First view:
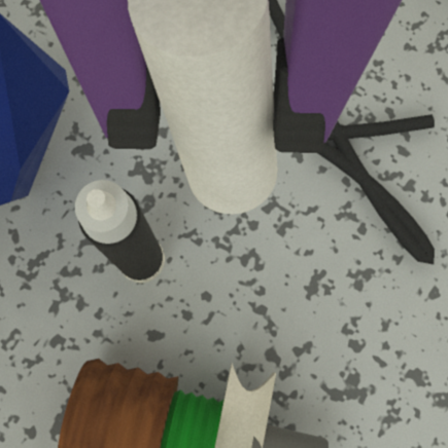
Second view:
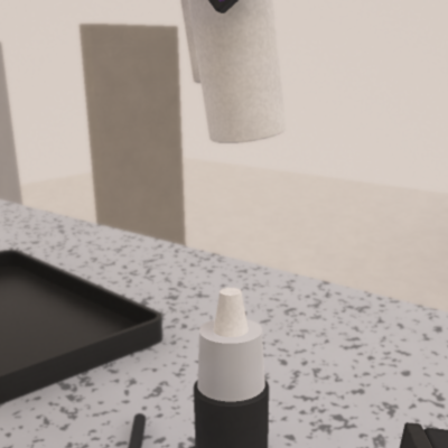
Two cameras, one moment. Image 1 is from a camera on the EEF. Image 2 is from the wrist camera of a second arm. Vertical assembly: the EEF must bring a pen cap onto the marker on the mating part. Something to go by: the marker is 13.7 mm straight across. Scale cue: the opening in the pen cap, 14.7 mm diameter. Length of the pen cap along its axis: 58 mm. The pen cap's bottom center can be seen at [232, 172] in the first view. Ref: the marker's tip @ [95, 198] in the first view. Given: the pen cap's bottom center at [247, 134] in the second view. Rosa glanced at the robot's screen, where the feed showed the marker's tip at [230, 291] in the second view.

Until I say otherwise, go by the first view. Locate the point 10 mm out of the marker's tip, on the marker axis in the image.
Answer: [88, 188]

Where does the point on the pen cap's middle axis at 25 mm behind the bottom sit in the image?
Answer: [221, 114]

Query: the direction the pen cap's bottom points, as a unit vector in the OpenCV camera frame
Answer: [0.09, 0.40, 0.91]

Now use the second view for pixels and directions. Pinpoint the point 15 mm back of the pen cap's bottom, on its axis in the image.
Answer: [238, 62]

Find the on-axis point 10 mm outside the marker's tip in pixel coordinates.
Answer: [230, 241]

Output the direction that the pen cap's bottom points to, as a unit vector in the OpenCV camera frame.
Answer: [0.14, 0.89, 0.43]

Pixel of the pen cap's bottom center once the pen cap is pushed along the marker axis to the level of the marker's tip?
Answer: [247, 246]

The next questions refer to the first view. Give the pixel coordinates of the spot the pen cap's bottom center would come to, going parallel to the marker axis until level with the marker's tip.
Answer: [231, 200]

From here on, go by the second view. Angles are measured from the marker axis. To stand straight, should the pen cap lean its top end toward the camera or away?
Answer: away

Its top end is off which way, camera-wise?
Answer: Toward the camera.

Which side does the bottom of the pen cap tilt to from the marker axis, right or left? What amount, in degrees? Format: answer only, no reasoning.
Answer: 8° right

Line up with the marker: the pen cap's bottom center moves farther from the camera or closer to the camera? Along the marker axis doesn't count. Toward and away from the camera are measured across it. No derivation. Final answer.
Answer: Closer

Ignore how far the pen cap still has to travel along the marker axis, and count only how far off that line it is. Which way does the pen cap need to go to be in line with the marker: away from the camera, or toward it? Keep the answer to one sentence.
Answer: It needs to go toward the camera.

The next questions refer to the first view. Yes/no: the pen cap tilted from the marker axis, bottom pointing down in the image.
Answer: Yes

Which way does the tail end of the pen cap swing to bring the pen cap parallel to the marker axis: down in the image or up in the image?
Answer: Down

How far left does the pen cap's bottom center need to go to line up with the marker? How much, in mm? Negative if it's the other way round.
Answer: 30

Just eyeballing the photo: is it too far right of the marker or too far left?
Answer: It's too far right.
